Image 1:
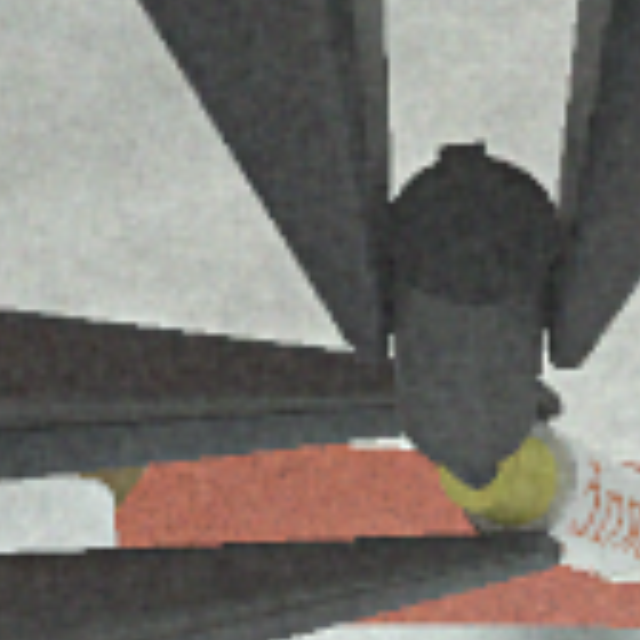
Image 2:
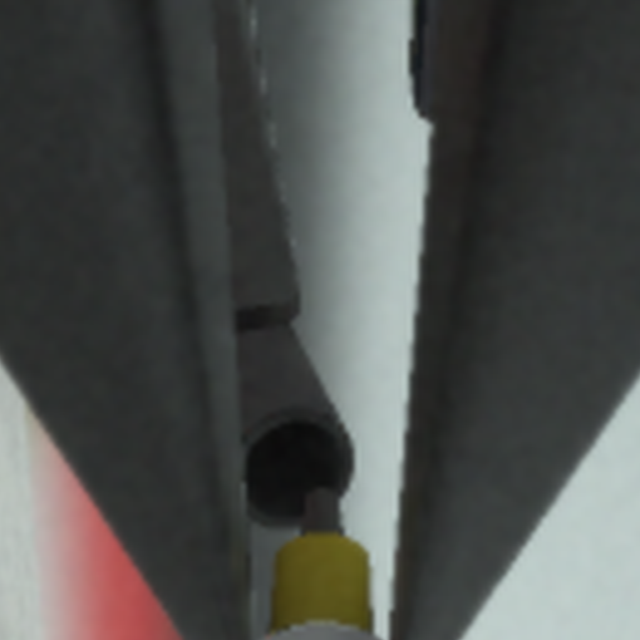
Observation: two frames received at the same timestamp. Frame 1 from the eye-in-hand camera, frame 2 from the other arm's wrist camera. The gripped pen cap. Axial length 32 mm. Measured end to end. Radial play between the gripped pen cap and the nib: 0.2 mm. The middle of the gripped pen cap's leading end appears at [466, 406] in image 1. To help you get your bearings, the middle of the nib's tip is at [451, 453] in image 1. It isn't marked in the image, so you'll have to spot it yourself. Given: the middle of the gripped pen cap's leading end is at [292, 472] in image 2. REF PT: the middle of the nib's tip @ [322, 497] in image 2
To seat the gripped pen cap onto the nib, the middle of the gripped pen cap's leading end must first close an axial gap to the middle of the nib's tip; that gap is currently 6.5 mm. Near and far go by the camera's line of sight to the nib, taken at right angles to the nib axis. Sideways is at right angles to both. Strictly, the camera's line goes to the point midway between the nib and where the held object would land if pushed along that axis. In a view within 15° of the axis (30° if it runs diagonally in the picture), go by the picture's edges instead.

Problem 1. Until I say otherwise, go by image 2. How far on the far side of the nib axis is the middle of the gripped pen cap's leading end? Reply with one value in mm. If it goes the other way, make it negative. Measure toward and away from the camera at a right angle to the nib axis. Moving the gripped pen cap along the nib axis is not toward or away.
4.8

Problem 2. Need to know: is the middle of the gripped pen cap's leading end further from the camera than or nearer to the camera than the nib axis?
Further

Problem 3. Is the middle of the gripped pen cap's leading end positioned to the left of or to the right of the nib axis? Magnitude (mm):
3.4 mm left

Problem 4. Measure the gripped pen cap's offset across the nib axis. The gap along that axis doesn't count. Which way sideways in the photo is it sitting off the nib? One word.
left

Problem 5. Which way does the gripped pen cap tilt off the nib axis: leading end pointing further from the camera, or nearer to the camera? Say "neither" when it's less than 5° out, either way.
Nearer

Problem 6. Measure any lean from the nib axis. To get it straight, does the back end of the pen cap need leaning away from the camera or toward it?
Toward the camera

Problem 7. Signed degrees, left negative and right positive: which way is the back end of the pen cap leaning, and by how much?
-15°
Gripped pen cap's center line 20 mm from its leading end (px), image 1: [470, 304]
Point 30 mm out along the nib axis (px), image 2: [324, 264]
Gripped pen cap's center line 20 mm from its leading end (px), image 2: [254, 387]
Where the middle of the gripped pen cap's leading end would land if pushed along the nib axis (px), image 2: [292, 522]
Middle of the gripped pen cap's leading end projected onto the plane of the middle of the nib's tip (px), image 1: [490, 418]

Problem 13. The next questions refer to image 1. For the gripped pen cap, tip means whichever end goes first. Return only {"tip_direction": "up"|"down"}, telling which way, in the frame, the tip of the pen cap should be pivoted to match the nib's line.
{"tip_direction": "up"}

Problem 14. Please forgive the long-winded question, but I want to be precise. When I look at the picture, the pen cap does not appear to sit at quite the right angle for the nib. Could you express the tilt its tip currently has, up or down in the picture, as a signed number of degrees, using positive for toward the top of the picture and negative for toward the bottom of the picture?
-25°
